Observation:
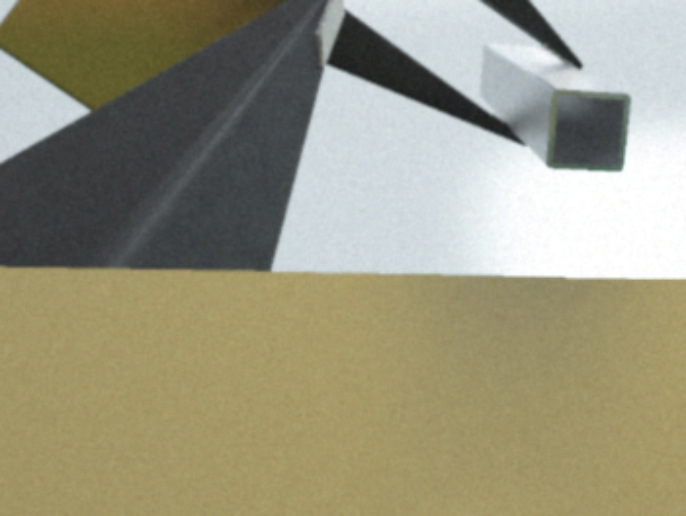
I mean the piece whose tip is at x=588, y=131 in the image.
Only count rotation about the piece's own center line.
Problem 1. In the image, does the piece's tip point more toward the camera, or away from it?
toward
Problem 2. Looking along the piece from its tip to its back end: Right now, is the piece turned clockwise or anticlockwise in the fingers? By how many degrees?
anticlockwise, 32°
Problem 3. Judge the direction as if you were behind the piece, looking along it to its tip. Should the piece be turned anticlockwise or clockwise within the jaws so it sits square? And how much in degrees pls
anticlockwise, 32°
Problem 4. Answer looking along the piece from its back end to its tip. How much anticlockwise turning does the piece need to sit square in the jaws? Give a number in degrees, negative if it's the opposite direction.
32
